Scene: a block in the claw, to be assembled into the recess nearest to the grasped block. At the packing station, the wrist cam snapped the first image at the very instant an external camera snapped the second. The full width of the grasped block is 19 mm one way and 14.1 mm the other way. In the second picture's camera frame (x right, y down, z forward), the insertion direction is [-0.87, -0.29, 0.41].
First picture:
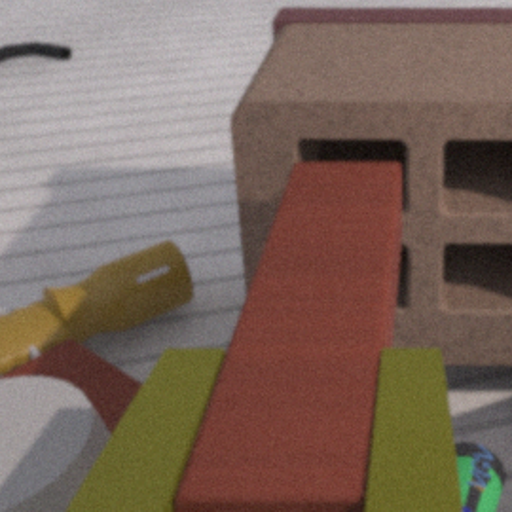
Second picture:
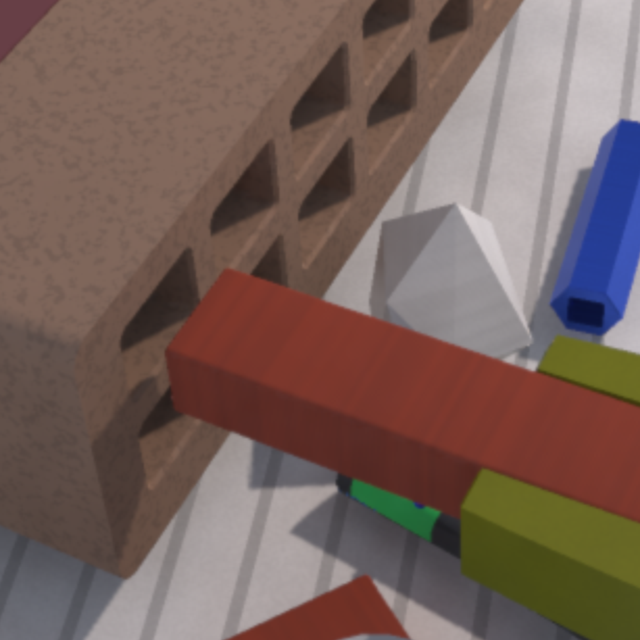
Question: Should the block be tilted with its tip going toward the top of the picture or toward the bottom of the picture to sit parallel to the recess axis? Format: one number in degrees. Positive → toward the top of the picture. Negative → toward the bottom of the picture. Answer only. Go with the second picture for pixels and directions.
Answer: 0
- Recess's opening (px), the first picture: x=352, y=178
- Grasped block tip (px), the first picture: x=348, y=196
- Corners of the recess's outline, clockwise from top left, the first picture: x=296, y=142, x=405, y=142, x=406, y=214, x=300, y=214
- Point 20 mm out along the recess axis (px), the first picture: x=339, y=237
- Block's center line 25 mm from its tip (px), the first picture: x=331, y=279
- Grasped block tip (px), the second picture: x=199, y=338
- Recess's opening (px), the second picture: x=161, y=324
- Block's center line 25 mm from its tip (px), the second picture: x=350, y=392
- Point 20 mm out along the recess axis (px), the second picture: x=278, y=366
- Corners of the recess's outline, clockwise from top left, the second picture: x=189, y=247, x=199, y=313, x=134, y=402, x=121, y=336
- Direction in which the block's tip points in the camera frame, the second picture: [-0.87, -0.29, 0.41]
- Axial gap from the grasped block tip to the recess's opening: 0.007 m
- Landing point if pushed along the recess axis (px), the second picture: x=161, y=324
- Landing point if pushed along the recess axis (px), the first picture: x=352, y=178
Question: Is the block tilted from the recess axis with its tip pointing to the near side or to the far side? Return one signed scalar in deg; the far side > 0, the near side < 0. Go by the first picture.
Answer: 0
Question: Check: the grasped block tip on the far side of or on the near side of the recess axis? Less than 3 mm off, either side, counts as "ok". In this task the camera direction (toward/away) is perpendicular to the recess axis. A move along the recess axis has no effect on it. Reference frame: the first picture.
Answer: ok
